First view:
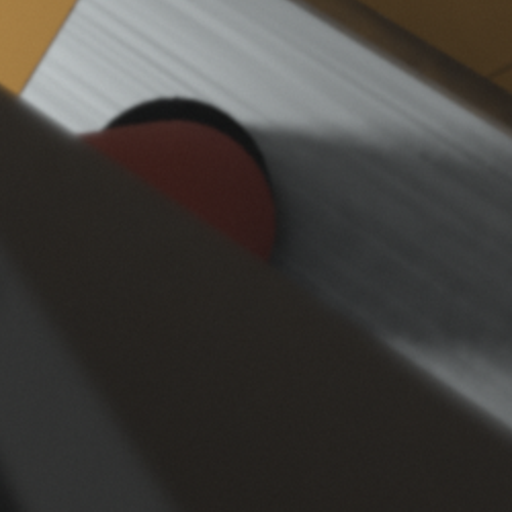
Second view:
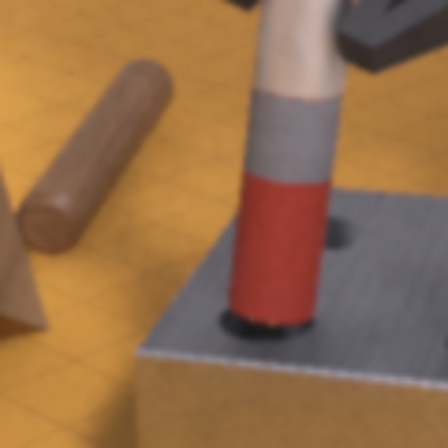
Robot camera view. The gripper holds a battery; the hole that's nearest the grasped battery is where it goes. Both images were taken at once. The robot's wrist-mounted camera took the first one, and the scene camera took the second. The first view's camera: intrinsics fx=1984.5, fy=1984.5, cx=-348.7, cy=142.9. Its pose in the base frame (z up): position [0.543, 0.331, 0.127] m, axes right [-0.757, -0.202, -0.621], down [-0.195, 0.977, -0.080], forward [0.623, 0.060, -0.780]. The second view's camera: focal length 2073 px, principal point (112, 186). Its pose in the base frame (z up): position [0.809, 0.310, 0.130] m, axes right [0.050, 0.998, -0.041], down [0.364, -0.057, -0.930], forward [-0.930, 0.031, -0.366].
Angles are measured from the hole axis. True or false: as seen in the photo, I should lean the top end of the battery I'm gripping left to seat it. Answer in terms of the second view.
True
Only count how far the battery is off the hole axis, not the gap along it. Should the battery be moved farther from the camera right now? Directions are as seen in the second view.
No
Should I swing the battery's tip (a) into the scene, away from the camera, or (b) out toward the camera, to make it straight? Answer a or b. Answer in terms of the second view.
a
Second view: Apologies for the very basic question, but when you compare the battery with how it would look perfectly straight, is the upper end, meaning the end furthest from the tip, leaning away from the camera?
Yes
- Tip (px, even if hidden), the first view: (180, 218)
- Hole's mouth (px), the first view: (169, 202)
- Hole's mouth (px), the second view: (266, 320)
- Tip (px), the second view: (270, 309)
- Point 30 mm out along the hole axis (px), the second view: (262, 79)
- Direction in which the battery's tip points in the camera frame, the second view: [-0.09, 0.95, 0.30]
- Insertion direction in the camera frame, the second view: [0.04, 0.93, 0.37]
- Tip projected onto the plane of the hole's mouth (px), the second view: (270, 316)
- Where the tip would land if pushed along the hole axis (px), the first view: (186, 219)
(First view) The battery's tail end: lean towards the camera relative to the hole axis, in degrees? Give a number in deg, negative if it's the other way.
3
